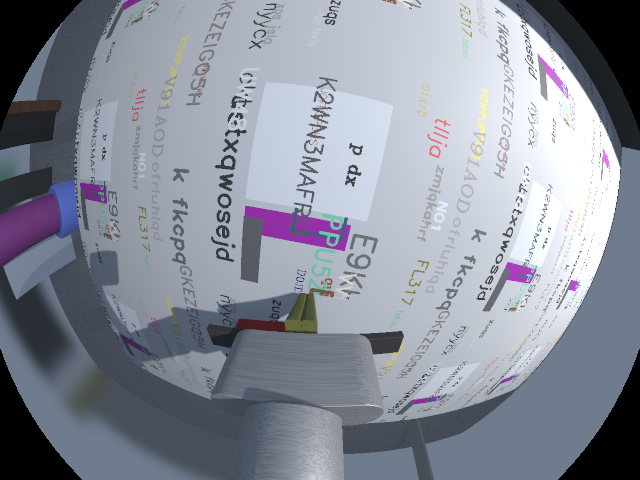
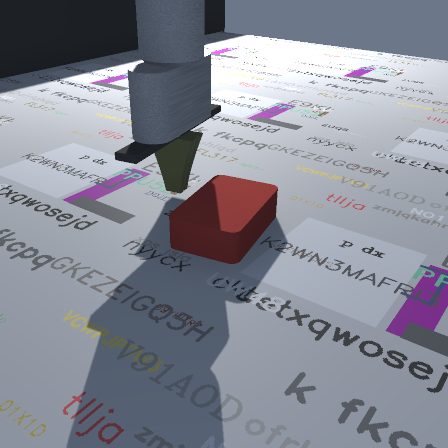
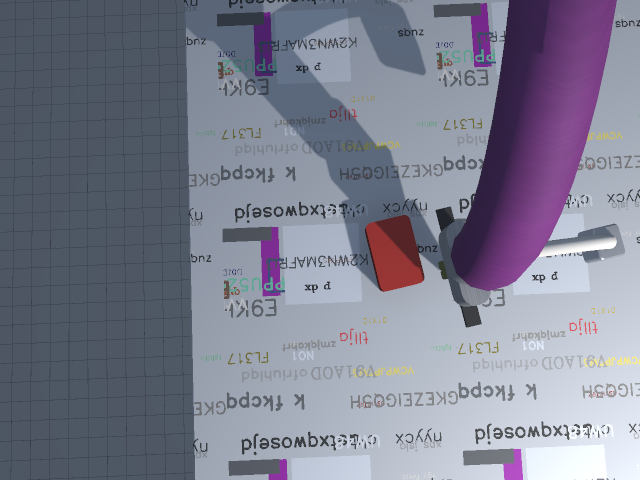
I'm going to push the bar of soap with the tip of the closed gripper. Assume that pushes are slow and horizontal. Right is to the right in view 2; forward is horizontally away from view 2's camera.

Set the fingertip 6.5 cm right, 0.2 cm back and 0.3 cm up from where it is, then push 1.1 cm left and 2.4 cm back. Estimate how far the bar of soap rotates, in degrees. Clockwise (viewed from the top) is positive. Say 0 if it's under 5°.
0
